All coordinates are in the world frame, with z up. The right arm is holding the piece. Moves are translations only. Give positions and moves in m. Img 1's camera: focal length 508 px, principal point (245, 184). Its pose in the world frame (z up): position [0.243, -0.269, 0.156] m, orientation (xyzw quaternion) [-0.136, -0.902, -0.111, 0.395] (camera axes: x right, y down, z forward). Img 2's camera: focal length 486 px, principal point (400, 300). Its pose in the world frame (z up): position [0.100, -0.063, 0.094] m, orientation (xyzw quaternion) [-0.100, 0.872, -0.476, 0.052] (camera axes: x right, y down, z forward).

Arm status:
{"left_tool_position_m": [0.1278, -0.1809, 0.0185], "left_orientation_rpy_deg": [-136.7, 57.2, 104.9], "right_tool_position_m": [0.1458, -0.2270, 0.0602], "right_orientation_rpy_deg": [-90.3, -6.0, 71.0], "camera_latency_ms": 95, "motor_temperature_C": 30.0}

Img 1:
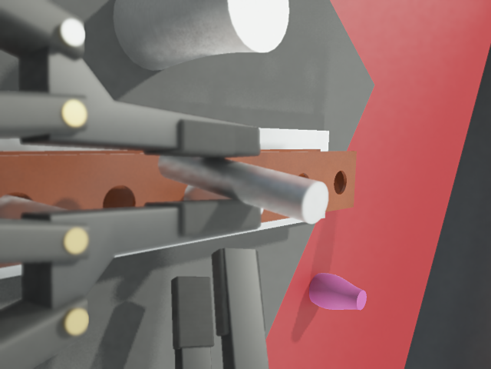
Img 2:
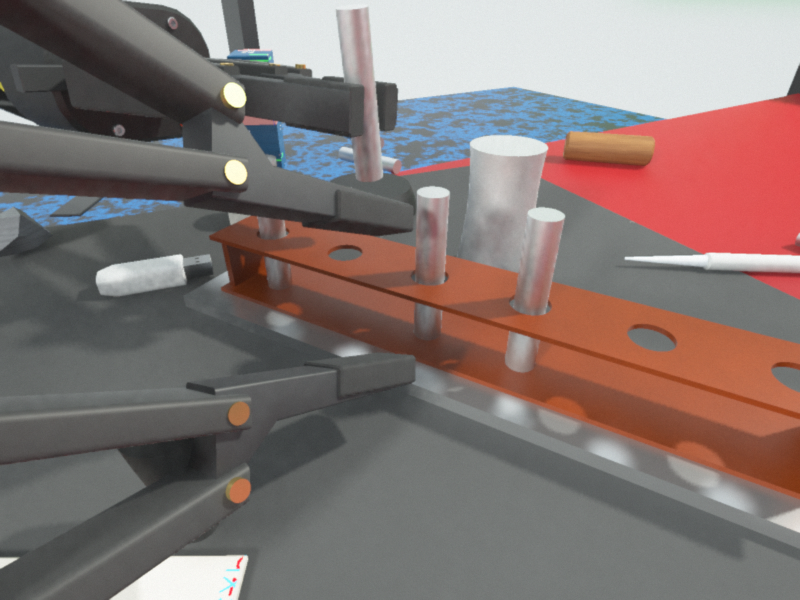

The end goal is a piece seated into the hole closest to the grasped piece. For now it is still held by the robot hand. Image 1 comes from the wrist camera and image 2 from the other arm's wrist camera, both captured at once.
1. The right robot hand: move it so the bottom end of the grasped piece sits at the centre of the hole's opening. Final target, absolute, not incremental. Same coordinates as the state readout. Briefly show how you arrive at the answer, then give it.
Now at [0.1458, -0.2270, 0.0602]
Move by [0.0060, 0.0148, -0.0248]
x: 0.1458 + 0.0060 = 0.1518
y: -0.2270 + 0.0148 = -0.2122
z: 0.0602 - 0.0248 = 0.0354
Final answer: [0.1518, -0.2122, 0.0354]

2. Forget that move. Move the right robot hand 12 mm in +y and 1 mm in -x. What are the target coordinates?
[0.1448, -0.2150, 0.0602]
